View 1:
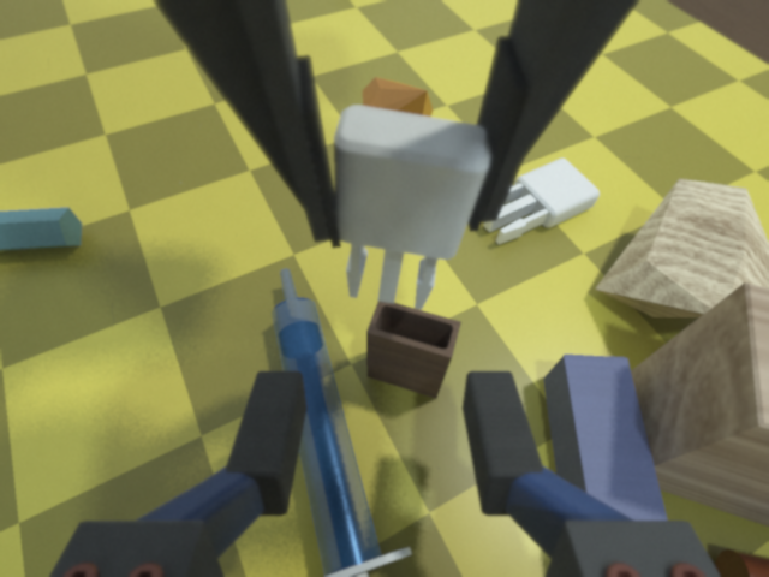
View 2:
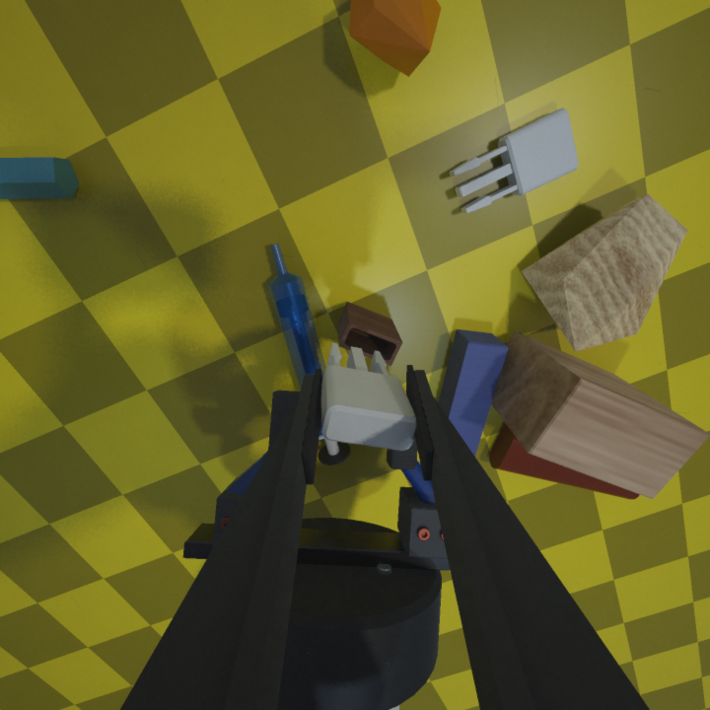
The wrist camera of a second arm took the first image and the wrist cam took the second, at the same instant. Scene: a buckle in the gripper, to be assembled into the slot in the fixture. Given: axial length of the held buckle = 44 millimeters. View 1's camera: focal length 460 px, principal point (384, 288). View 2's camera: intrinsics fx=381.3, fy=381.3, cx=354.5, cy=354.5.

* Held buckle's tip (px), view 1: (388, 290)
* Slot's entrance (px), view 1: (414, 326)
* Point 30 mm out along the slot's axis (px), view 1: (426, 257)
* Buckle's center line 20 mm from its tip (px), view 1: (397, 235)
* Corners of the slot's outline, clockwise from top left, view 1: (383, 304), (454, 324), (447, 350), (373, 328)
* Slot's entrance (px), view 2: (370, 344)
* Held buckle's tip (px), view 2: (353, 356)
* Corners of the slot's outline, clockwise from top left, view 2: (351, 326), (397, 344), (389, 361), (343, 344)
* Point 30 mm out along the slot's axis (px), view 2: (378, 378)
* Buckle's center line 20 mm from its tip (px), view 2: (360, 383)
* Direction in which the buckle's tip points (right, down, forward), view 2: [-0.10, -0.39, 0.91]
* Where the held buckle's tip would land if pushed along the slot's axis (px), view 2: (352, 340)
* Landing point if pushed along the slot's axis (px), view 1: (385, 322)
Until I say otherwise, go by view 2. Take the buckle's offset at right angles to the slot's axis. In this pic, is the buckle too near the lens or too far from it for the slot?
Too near
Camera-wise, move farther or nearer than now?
Farther
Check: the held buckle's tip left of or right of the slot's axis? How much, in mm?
6.7 mm left
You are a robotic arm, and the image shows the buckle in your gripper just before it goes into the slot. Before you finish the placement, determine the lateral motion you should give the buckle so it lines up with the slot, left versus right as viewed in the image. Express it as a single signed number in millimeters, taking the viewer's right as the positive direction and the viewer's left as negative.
+6.7 mm
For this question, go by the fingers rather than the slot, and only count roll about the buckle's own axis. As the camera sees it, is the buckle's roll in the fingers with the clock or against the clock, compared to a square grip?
with the clock
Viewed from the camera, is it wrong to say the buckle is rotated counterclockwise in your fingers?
Yes
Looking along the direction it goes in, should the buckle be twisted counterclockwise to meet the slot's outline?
No.
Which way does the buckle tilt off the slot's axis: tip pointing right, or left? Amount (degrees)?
3° left
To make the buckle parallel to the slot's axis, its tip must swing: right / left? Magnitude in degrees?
3° right
